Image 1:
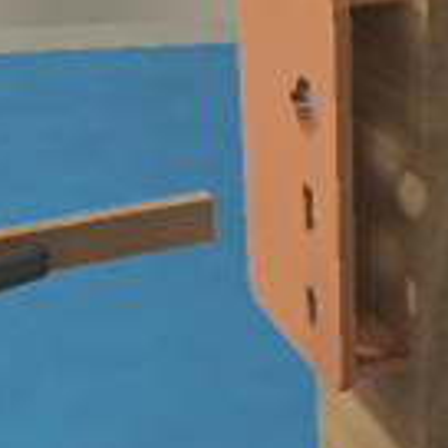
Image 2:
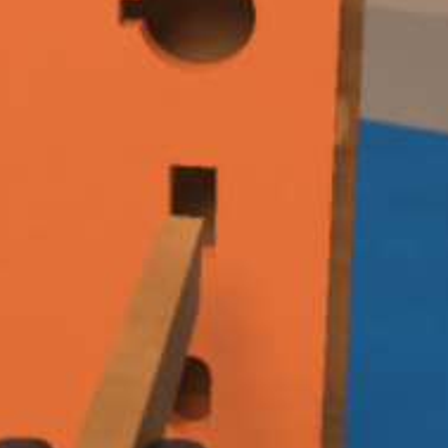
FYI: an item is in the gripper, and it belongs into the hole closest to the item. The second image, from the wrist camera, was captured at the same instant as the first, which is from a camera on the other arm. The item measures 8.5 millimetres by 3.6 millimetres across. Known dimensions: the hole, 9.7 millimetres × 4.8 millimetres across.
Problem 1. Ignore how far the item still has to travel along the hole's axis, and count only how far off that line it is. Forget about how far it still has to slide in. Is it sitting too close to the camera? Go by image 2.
Yes

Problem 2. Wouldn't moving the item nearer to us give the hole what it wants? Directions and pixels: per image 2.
No
